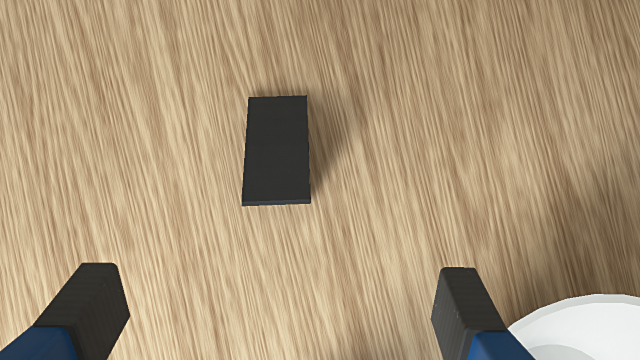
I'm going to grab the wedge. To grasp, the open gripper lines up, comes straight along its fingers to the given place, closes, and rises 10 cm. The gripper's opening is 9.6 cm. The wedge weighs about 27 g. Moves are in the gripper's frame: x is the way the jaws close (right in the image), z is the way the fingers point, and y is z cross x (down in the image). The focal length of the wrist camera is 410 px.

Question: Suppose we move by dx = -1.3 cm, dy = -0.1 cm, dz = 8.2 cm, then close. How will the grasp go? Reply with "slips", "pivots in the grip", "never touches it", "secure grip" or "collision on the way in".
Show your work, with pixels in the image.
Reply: Open fingertips: (167, 170) and (365, 173)
Their height above the table: 1.3 cm
Way in: clear.
The fingers overlap it by 2.5 cm from their tips.
Width at the pads: 3.0 cm
Once gripped, the pads press on it head-on.
Weight: about 27 g
Center of mass: (278, 163)
The pads can hold that.
Answer: secure grip

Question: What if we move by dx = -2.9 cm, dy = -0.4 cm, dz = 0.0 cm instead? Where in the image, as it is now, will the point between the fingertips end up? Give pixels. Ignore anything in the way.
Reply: (185, 280)

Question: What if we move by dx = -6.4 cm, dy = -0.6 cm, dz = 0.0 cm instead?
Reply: (65, 275)

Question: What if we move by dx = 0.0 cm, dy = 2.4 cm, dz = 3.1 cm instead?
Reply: (288, 284)

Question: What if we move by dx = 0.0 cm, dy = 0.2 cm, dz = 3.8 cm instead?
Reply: (288, 227)
